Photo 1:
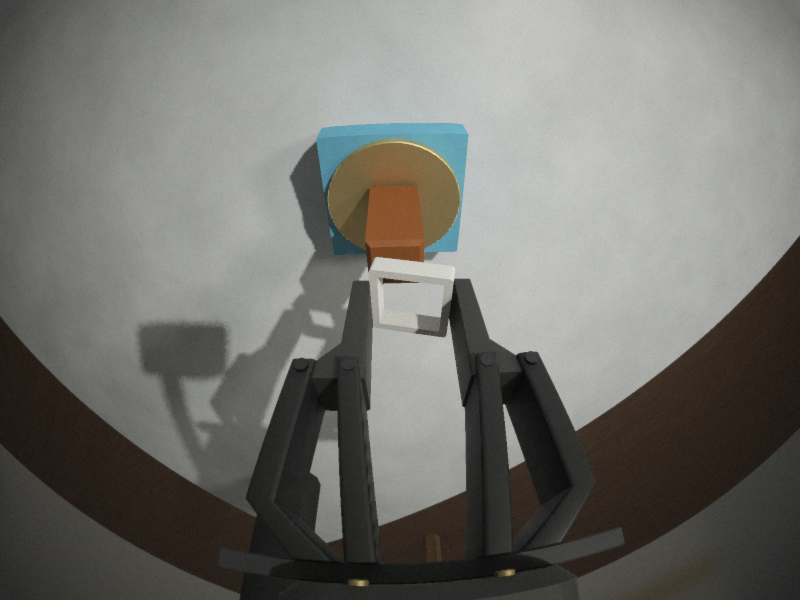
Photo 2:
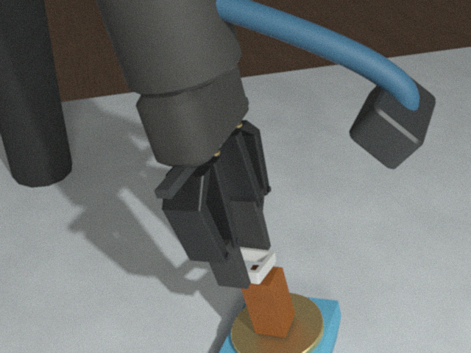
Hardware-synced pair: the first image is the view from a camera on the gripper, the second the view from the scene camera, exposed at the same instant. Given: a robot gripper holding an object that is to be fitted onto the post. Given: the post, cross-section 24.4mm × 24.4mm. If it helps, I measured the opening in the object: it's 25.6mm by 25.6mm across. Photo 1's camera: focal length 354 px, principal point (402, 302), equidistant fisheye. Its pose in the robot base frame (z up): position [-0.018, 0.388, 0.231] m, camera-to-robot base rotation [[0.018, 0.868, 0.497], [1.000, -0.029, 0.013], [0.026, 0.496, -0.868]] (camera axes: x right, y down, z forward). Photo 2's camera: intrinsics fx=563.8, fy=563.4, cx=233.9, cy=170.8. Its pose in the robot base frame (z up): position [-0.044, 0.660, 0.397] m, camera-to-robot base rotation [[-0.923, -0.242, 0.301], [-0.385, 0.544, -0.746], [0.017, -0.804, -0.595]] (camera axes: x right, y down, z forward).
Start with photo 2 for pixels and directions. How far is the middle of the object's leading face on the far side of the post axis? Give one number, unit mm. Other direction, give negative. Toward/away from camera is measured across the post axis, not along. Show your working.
Photo 2: leading end at (247, 269), post at (261, 275)
Photo 1: leading end at (413, 291), post at (395, 265)
Let g be the gap along the axis, d the offset away from photo 2's camera, and s the offset to the right in photo 2
s ≈ -8.4 mm
In photo 2 it looks 6.3 mm out along the axis: 0.77 g + 0.64 d + 0.01 s = 6.3
In photo 1 it looks 7.0 mm across the axis (right is positive): -0.84 d - 0.54 s = 7.0
Solving: g = 10.7 mm, d = -2.9 mm
=> -2.9

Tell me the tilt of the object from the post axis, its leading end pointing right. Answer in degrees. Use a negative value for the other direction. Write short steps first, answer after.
Leading end at (247, 269)
10 mm back along its center line: (246, 257)
If it were straight, that would be at (244, 259)
The difference has a component of 2.3 px right
At about 1.41 px/mm, that's 2.3 / 1.41 = 1.6 mm
Its back end leans asin(1.6 / 10) = 9° that way, so its leading end points left
=> -9

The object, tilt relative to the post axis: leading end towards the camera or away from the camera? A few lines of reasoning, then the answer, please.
Leading end at (247, 269)
10 mm back along its center line: (246, 257)
If it were straight, that would be at (244, 259)
The difference has a component of 1.4 px away from the camera
At about 0.87 px/mm, that's 1.4 / 0.87 = 1.6 mm
Its back end leans asin(1.6 / 10) = 9° that way, so its leading end points towards the camera
=> Towards

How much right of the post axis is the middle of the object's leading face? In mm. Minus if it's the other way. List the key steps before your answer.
Leading end at (247, 269), post at (261, 275)
Gap along the axis ≈ 10.7 mm
Pushed straight on, it lands at (250, 280)
Its miss has a component of 11.6 px left
Scale that way ≈ 1.38 px/mm
Offset = 11.6 / 1.38 = 8.4 mm
=> -8.4
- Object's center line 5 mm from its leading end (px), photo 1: (411, 300)
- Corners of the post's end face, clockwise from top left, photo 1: (370, 247), (420, 246), (418, 282), (373, 283)
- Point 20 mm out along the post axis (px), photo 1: (396, 299)
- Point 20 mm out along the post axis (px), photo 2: (254, 253)
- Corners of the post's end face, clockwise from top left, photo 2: (253, 264), (278, 266), (269, 286), (243, 283)
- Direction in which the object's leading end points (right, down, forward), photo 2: [0.11, 0.94, 0.33]
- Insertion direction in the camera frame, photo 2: [0.25, 0.84, 0.49]
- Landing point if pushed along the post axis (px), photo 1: (411, 274)

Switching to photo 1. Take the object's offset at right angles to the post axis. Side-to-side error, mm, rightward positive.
6.8 mm
